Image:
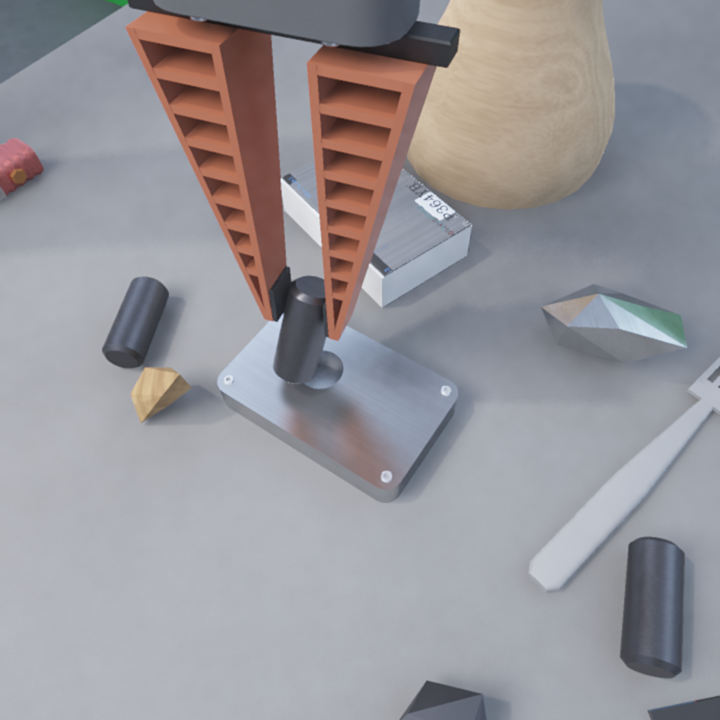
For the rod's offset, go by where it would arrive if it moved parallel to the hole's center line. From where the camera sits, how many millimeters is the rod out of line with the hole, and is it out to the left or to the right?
11.2 mm, to the left

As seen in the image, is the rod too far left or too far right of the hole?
Too far left

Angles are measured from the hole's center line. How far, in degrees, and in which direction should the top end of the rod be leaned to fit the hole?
19° to the left

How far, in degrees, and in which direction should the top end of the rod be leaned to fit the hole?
19° to the left

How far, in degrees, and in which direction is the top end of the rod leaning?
19° to the right

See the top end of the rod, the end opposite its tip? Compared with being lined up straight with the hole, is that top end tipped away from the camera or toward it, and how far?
Away from the camera, 14 degrees.

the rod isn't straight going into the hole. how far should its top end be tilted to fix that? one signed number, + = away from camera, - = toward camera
-14°

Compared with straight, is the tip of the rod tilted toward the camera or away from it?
The tip is tilted 14° toward the camera.

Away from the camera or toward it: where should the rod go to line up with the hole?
Away from it
